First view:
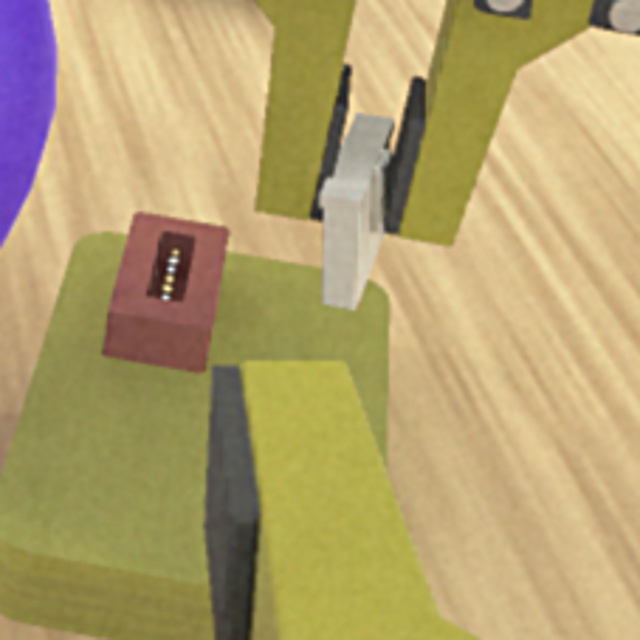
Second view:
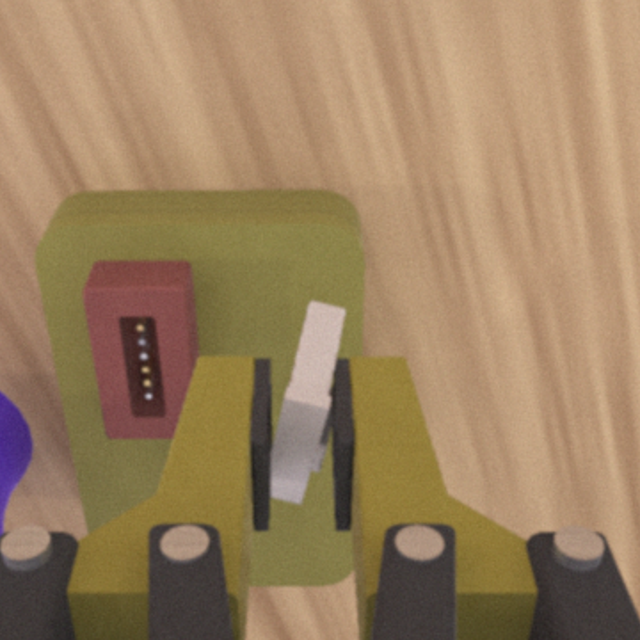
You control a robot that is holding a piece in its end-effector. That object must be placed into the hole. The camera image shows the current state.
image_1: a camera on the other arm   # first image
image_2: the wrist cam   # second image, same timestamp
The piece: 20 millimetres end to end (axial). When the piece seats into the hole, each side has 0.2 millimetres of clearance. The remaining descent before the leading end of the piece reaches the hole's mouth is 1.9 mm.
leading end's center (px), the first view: (353, 268)
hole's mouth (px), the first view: (172, 265)
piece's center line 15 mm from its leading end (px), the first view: (357, 184)
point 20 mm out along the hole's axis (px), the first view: (192, 141)
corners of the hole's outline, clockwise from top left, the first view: (161, 230), (196, 236), (183, 303), (145, 296)
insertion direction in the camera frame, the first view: [-0.10, 0.81, 0.58]
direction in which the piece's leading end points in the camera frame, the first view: [0.07, 0.73, 0.67]
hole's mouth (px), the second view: (143, 368)
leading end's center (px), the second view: (316, 349)
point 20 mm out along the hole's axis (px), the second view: (120, 457)
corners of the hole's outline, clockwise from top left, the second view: (117, 316), (155, 316), (166, 417), (132, 417)
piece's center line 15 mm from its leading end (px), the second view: (299, 426)
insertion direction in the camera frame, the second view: [0.01, -0.57, 0.82]
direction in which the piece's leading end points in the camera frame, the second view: [0.16, -0.67, 0.72]
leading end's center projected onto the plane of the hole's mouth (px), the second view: (316, 342)
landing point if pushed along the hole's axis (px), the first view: (350, 279)
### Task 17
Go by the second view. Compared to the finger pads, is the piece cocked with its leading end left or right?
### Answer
right
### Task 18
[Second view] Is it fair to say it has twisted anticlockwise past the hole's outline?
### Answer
No
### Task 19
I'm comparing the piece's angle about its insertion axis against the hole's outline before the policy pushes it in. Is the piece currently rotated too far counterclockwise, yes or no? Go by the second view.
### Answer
No.
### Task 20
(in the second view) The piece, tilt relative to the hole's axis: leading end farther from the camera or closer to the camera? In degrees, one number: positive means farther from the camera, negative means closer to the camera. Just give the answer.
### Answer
-10
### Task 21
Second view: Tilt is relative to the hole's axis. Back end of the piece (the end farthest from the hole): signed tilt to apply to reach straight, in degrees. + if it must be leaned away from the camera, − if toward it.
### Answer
-10°
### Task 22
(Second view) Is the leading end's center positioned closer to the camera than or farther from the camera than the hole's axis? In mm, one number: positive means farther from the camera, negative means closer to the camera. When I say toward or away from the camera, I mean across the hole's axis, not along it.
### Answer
-8
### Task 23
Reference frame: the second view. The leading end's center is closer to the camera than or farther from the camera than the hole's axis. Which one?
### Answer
closer
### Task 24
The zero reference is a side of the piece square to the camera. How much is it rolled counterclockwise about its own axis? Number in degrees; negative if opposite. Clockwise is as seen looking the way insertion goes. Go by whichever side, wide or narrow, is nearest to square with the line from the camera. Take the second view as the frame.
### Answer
-2
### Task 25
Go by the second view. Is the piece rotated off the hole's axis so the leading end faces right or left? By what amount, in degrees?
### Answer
right, 8°
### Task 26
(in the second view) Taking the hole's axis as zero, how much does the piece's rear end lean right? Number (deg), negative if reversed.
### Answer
-8
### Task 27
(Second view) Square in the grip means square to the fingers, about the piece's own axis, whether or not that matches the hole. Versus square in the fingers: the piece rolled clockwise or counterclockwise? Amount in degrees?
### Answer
clockwise, 10°
